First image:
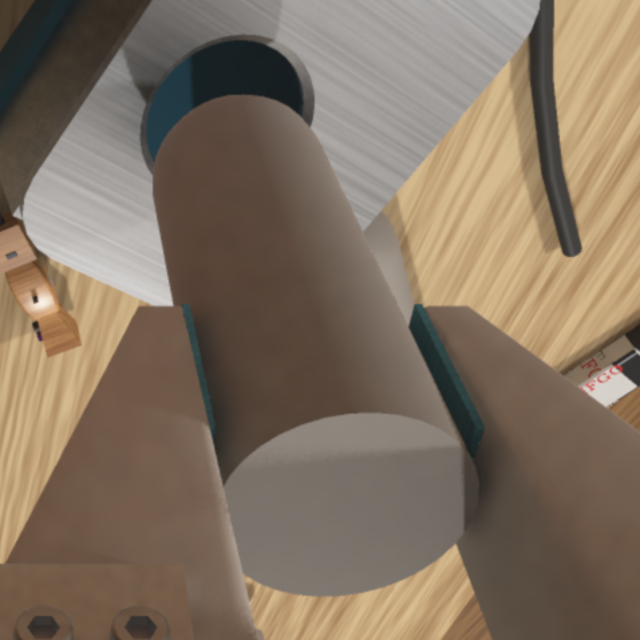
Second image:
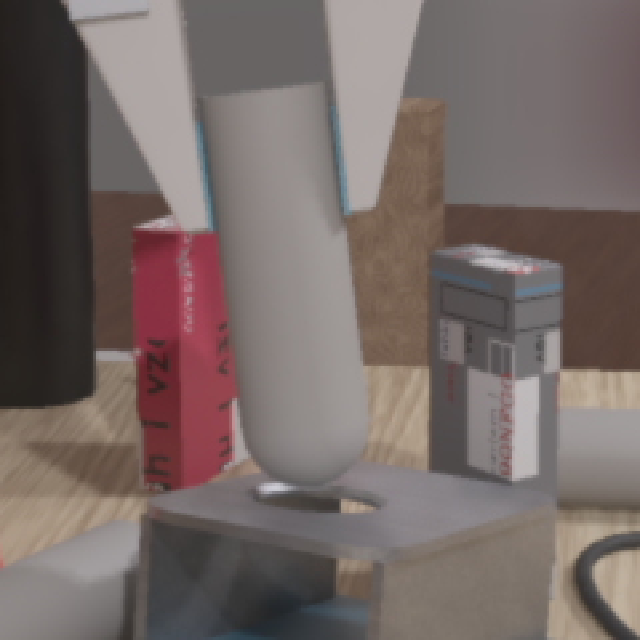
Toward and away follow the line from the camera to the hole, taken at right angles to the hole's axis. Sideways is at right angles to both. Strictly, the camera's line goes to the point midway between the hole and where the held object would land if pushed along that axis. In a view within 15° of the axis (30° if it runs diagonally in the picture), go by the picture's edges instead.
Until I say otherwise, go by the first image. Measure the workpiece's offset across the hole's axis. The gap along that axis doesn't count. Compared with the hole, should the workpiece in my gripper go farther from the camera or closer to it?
It should go closer to the camera.

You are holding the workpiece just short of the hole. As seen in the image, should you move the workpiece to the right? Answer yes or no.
Yes

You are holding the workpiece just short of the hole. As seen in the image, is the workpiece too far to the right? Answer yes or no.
No

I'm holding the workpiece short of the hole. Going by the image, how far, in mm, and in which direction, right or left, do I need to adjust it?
2 mm, right

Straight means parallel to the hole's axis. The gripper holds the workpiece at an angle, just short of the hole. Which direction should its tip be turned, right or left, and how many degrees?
Left, 8.5 degrees
